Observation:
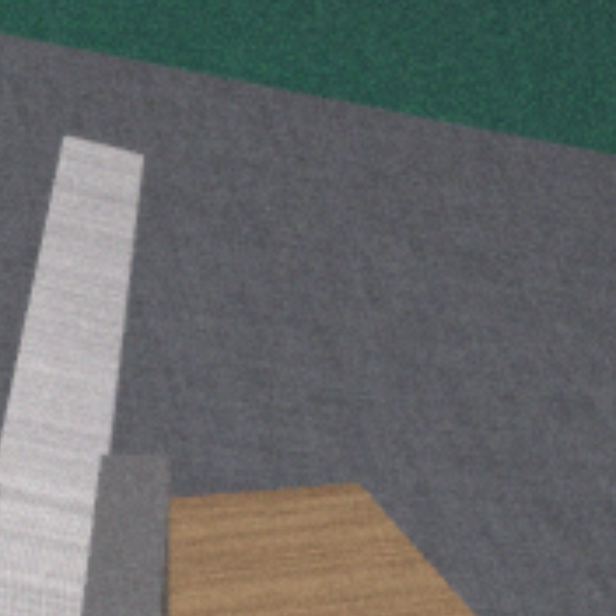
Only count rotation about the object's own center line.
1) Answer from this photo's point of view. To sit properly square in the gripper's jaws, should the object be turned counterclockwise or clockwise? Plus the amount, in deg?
Counterclockwise, 13 degrees
